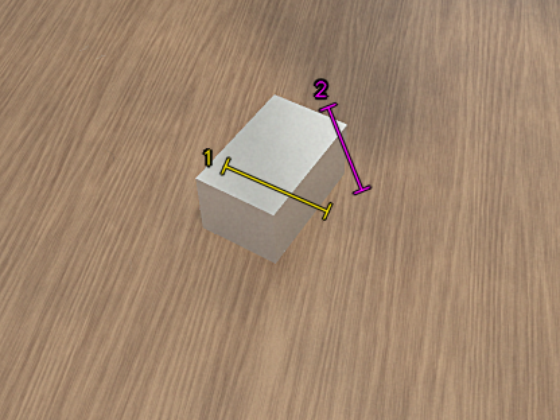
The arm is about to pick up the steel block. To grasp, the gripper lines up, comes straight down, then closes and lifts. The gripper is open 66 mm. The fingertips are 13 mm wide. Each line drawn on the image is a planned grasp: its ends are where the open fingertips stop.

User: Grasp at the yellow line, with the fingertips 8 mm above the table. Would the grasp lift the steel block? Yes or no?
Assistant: Yes
